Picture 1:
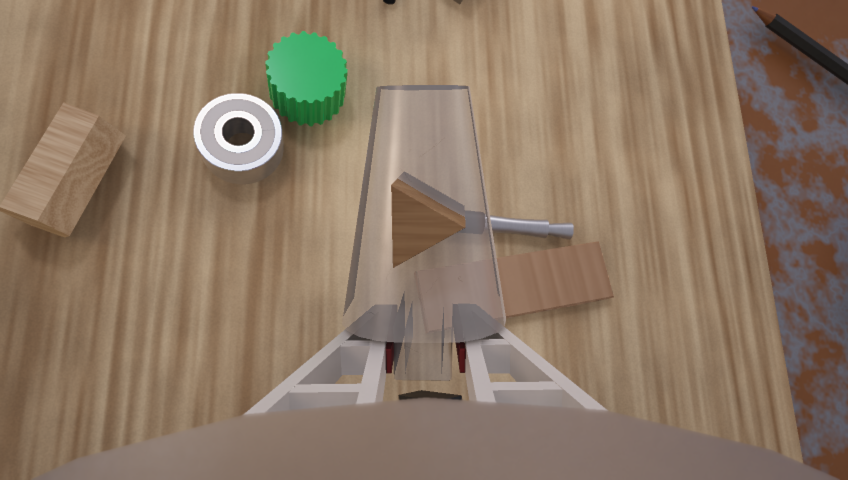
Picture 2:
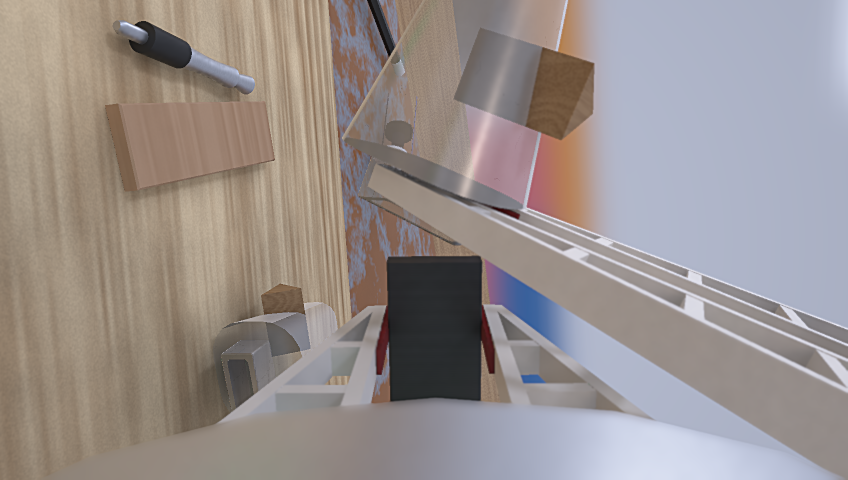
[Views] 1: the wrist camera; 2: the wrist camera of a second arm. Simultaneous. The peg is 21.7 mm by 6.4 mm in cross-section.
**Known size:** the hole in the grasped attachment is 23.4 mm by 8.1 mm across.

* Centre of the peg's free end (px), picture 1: [428, 395]
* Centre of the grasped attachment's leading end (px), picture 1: [426, 354]
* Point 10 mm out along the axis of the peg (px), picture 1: [421, 351]
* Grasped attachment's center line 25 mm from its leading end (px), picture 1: [425, 253]
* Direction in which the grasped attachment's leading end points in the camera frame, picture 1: [0.01, 0.98, 0.21]
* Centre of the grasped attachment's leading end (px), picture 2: [417, 219]
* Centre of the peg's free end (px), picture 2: [434, 259]
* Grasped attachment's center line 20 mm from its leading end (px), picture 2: [448, 138]
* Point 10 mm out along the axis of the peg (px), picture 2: [434, 216]
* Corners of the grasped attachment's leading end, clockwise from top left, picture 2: [356, 195], [385, 197], [478, 244], [454, 246]
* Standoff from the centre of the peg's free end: 9 mm
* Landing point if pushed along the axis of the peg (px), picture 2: [417, 256]
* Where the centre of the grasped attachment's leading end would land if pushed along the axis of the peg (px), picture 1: [431, 391]
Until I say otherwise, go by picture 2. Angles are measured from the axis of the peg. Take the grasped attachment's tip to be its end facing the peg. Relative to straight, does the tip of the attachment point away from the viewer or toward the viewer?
away
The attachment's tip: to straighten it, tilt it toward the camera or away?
Toward, by 2.2°.
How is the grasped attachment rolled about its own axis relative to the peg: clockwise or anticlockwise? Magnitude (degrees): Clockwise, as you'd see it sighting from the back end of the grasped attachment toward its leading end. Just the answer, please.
Clockwise, 29.8°
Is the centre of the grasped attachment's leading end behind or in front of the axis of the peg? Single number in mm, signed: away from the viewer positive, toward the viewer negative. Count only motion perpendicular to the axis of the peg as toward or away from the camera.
+3
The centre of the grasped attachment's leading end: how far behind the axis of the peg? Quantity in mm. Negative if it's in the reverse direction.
+3
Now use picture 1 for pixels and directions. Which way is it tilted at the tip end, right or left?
left
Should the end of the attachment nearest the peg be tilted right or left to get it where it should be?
right
